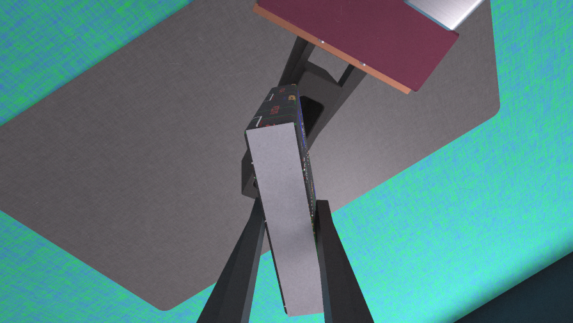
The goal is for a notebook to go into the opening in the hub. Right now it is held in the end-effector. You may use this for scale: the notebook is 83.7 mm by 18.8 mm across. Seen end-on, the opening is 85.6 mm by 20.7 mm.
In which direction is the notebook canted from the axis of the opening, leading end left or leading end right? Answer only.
Right
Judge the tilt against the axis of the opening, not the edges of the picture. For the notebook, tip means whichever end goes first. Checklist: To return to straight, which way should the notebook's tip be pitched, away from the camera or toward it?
The tip should be pitched 12° toward the camera.
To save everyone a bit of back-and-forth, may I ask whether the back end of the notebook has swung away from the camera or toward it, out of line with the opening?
Toward
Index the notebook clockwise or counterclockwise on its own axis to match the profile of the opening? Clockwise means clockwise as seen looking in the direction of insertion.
Clockwise
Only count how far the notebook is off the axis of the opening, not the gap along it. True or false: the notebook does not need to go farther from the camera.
False
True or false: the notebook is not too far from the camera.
True
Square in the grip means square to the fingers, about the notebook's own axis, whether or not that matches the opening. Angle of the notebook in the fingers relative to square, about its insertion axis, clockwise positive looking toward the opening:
-12°
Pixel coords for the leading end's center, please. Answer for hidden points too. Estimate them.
[293, 144]
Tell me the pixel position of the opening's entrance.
[286, 148]
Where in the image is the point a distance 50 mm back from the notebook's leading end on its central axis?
[292, 168]
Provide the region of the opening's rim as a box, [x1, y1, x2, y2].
[251, 94, 325, 194]
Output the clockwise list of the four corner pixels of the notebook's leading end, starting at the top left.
[269, 88], [296, 83], [315, 195], [291, 198]
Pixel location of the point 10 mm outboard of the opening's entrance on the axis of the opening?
[288, 154]
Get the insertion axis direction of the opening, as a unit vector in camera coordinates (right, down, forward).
[-0.12, -0.48, 0.87]
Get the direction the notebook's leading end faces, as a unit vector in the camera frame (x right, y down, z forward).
[0.03, -0.33, 0.94]
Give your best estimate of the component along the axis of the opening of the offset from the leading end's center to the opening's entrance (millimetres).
17 mm
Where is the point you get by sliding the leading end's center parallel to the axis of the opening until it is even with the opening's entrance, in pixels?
[290, 134]
